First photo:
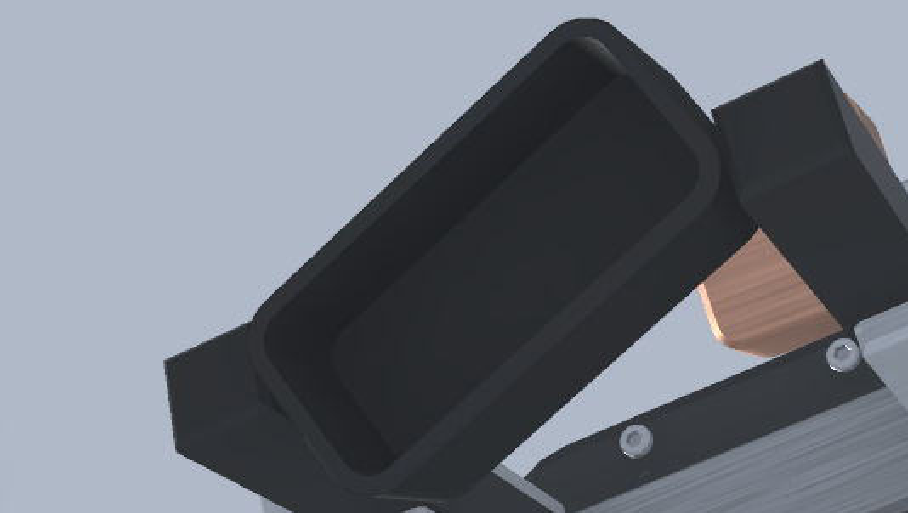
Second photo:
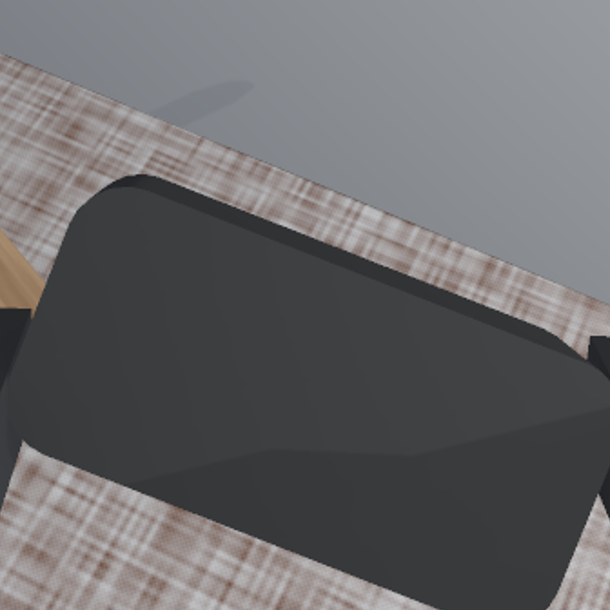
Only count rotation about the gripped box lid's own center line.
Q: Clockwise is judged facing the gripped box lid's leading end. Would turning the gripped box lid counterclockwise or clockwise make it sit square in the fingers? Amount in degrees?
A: clockwise, 19°

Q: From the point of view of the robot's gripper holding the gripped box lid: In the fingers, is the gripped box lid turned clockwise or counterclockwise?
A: clockwise
